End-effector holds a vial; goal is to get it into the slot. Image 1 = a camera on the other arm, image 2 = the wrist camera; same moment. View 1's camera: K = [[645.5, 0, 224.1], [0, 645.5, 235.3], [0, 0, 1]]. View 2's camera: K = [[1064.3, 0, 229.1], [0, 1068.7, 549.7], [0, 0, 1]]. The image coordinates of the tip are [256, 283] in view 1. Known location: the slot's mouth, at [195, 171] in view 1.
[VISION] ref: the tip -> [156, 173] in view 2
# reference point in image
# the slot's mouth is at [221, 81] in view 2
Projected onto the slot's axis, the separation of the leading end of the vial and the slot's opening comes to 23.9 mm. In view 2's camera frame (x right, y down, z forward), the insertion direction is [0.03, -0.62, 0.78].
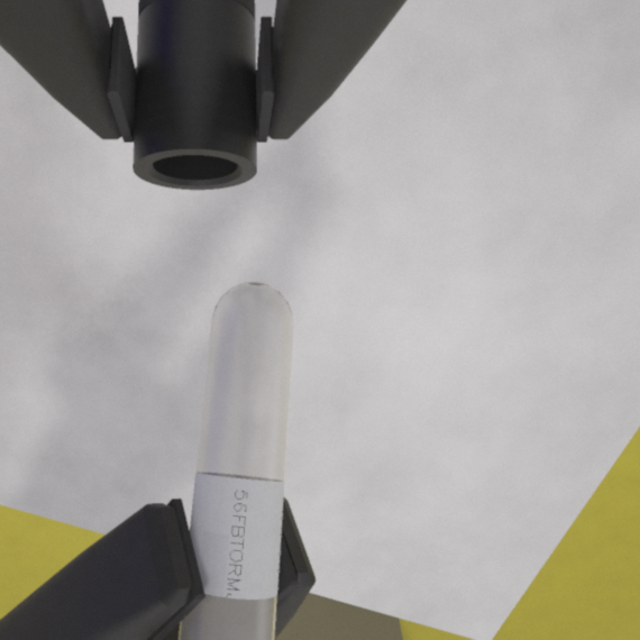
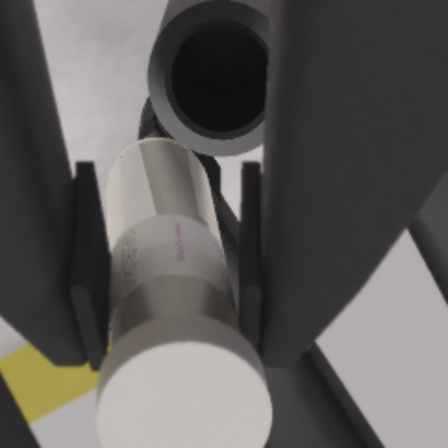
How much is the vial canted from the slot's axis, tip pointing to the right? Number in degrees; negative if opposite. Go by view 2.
-7
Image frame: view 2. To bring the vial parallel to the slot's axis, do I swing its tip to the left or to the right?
Right
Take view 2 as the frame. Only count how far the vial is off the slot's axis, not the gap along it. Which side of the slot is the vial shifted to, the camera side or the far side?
The far side, 9.6 mm.
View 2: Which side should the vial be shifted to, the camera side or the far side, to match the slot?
The camera side, 9.6 mm.
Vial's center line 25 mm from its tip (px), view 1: [245, 413]
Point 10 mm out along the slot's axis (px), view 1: [194, 217]
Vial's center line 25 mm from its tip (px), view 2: [163, 238]
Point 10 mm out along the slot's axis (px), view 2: [219, 98]
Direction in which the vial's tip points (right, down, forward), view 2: [-0.10, -0.64, 0.76]
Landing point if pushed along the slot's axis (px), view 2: [167, 126]
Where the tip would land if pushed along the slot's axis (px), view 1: [254, 169]
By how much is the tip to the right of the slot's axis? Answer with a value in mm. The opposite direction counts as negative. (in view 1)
12.3
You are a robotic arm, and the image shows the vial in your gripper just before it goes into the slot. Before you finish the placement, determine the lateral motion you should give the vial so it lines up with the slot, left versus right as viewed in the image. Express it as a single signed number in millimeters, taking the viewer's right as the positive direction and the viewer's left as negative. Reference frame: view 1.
-12.3 mm
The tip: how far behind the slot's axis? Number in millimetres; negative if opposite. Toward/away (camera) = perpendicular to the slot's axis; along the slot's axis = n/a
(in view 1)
-1.5
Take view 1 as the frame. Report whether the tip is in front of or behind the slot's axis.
In front
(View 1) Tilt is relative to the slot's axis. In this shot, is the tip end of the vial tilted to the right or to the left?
It's tilted to the right.
